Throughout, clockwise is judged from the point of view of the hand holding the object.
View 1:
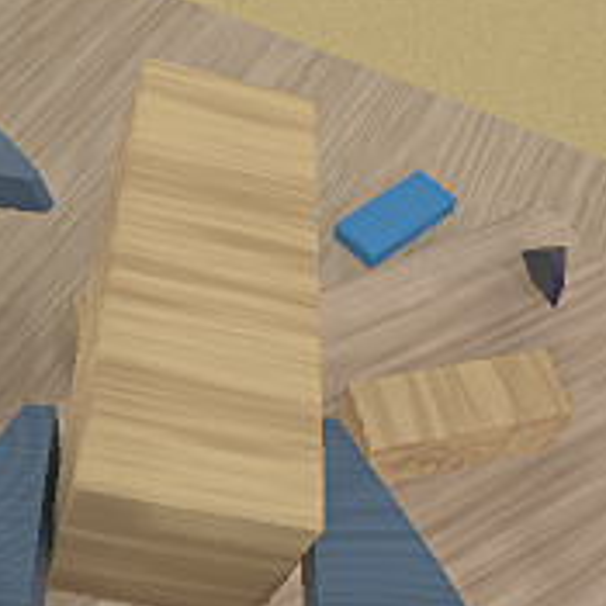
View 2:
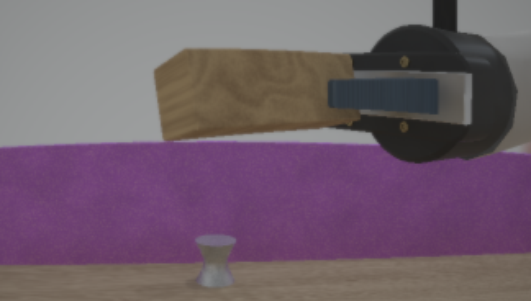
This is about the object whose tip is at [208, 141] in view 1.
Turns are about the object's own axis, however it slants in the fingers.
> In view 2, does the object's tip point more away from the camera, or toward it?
Toward
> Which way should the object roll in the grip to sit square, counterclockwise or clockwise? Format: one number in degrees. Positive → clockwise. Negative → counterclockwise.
-13
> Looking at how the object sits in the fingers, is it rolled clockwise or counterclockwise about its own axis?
Clockwise
